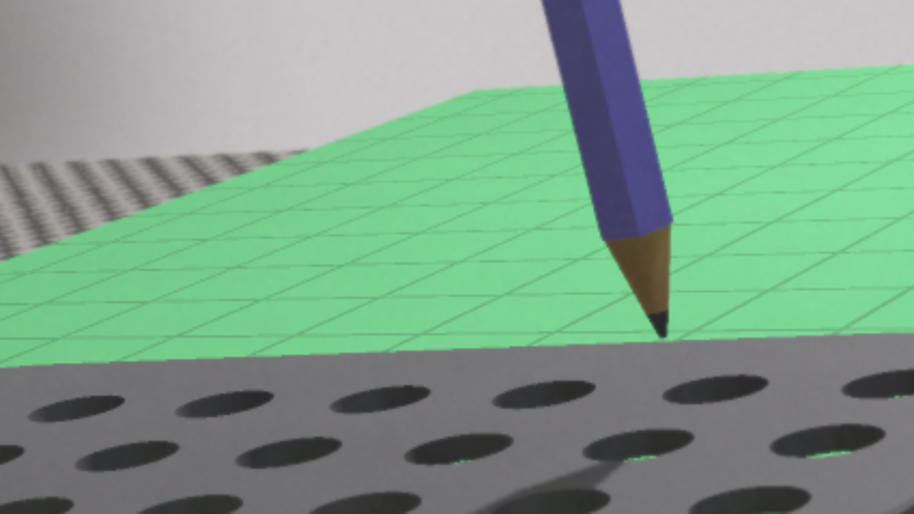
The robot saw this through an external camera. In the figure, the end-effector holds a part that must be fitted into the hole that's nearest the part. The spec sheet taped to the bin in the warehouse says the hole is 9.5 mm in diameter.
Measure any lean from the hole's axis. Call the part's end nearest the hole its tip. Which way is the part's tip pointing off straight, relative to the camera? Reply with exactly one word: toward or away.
away

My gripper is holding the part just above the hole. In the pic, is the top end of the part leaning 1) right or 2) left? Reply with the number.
2

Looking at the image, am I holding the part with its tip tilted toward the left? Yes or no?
No

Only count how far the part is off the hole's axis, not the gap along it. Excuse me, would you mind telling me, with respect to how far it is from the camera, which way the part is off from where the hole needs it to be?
Too far from the camera

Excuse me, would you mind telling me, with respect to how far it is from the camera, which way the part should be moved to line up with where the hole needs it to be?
Nearer the camera

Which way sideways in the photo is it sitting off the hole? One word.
right

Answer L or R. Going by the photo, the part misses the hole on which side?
R
